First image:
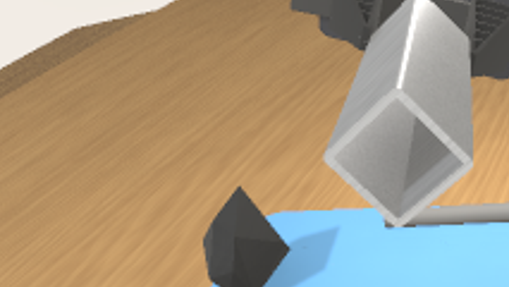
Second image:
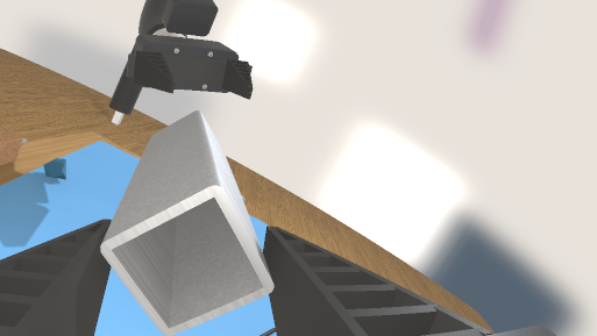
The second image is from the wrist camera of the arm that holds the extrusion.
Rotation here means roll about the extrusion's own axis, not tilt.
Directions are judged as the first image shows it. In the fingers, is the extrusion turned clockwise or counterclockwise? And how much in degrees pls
clockwise, 31.7 deg
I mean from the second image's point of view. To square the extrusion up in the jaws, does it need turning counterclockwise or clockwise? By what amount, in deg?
clockwise, 31.7 deg
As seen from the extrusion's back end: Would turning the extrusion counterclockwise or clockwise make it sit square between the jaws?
clockwise
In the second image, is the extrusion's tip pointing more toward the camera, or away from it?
away
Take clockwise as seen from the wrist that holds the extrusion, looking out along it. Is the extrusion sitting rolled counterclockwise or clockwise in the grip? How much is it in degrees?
counterclockwise, 31.7 deg
